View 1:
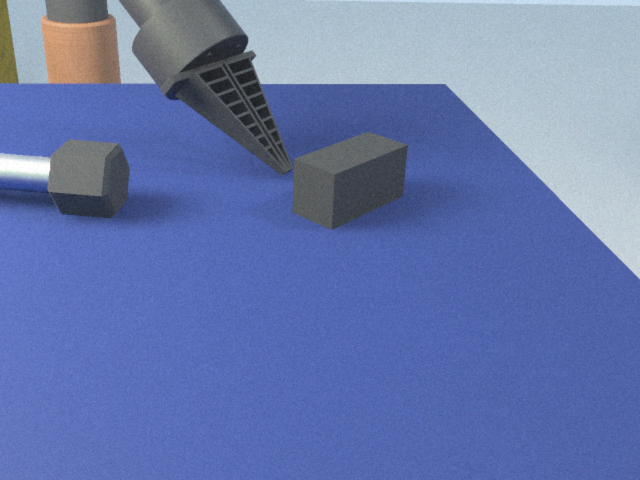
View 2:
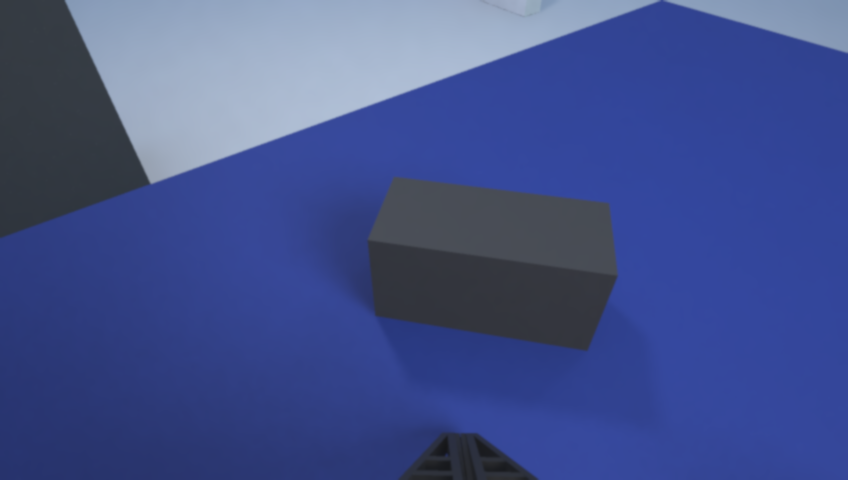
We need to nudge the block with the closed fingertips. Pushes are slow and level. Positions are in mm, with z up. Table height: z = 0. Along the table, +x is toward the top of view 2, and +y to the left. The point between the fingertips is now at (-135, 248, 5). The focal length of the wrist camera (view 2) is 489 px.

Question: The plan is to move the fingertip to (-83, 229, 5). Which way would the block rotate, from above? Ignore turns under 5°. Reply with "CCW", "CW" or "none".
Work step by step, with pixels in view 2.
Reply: The push goes from (459, 440) to (501, 303).
In view 2, it goes mostly up.
The center of mass is at (488, 261). Projected to the push's height, it's at (484, 287).
The push's line passes right of the center of mass.
Pushing up, right of the center of mass, turns it counterclockwise.
Answer: CCW

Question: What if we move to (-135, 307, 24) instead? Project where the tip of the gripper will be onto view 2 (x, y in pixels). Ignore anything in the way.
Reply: (246, 409)
